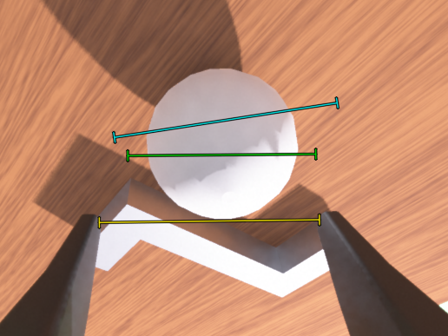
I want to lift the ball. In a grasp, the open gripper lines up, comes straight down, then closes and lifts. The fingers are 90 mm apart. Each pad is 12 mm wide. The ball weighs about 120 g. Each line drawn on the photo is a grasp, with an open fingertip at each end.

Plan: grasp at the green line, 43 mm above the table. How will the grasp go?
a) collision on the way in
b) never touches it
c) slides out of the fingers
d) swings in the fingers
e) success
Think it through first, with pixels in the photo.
Open fingertips: [127, 155] and [315, 154]
Way in: clear.
The fingers overlap it by 28 mm from their tips.
Width at the pads: 68 mm
Once gripped, the pads press on it about 10° from head-on.
Weight: about 120 g
Center of mass: [220, 143], 1 mm horizontally from the middle of where it's gripped
The pads can hold that.
Answer: e
